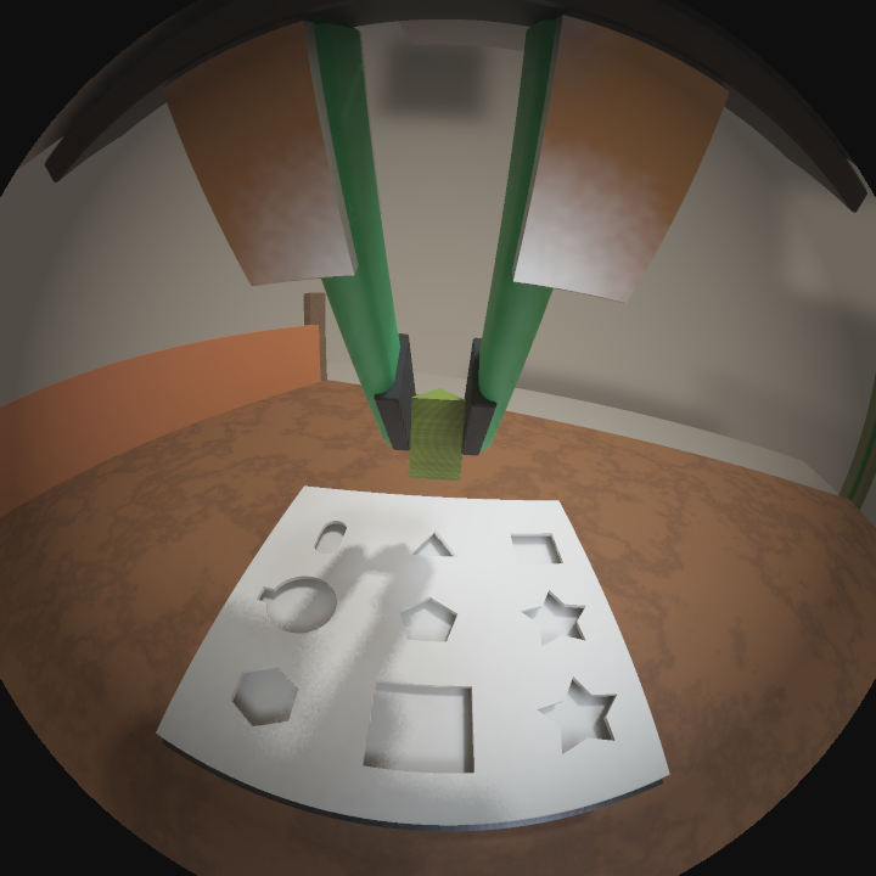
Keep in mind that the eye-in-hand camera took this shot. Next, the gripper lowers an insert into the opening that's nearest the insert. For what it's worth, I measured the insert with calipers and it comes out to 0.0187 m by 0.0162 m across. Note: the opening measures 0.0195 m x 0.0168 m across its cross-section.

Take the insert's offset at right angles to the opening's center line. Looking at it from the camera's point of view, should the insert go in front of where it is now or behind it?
behind
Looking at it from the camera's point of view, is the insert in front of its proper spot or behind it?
front
